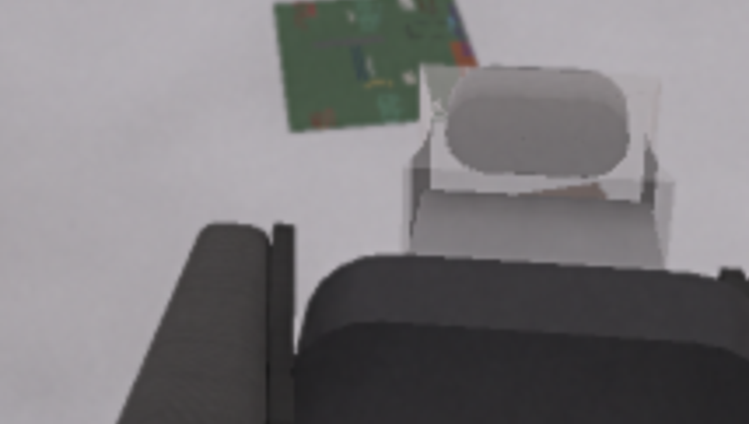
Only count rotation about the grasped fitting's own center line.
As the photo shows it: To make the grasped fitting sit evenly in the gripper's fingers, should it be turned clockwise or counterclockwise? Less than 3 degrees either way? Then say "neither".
clockwise
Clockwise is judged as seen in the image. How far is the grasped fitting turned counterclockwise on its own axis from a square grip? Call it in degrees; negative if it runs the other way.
6
